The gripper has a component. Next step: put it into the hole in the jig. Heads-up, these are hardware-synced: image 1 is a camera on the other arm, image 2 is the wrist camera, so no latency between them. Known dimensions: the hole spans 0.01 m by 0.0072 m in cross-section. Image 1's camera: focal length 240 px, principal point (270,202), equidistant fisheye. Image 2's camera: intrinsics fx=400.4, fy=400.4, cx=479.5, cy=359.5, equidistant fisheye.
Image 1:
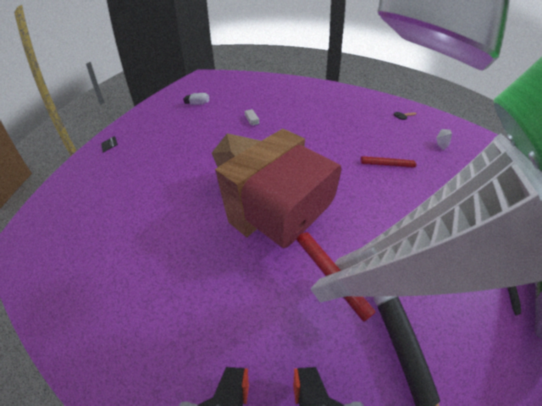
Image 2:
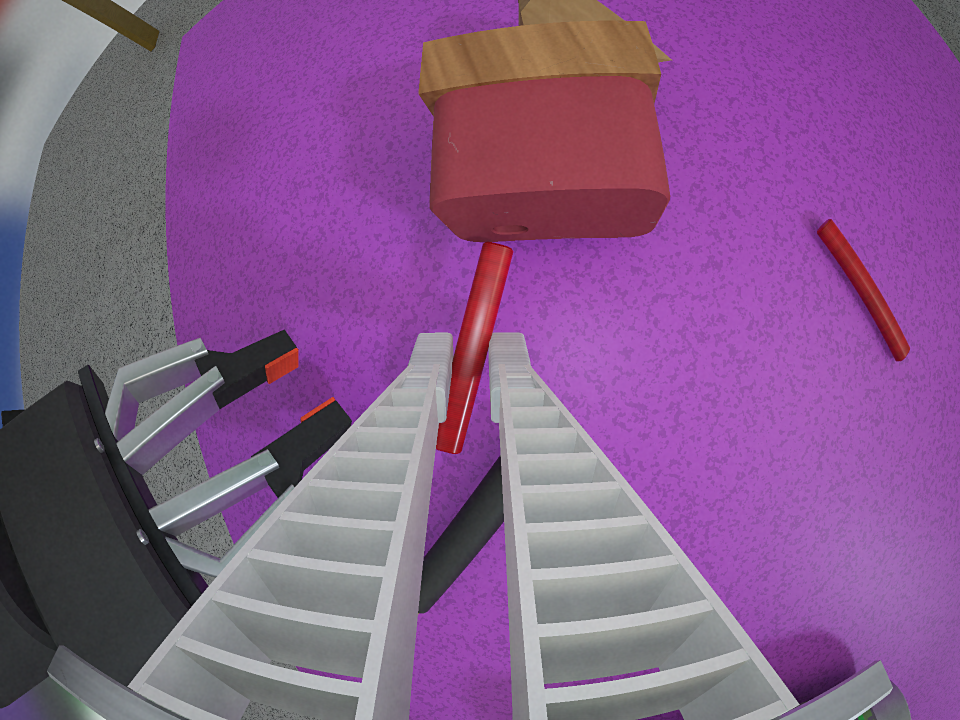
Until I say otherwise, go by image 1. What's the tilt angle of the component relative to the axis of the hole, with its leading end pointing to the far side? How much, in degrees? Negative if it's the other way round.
7

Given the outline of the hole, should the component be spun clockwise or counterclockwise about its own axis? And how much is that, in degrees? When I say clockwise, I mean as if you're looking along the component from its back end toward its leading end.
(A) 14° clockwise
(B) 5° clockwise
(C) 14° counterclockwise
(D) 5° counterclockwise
C

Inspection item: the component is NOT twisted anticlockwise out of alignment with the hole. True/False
True

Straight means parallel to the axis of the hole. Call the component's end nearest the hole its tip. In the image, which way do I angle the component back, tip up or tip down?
Tip down
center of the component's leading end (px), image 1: (301,235)
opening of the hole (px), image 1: (301,226)
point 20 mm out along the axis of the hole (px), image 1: (326,244)
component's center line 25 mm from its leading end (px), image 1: (326,265)
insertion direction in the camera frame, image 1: [-0.73, -0.49, 0.47]
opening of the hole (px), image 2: (510,230)
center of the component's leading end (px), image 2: (498,245)
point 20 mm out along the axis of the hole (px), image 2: (510,296)
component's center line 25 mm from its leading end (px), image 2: (477,326)
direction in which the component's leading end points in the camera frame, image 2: [0.25, -0.96, -0.08]
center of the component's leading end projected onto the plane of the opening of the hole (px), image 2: (498,233)
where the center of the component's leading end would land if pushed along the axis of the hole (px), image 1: (296,232)

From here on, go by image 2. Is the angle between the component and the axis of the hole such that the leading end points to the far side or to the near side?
near side

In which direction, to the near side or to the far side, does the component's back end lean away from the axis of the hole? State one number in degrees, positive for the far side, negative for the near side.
4
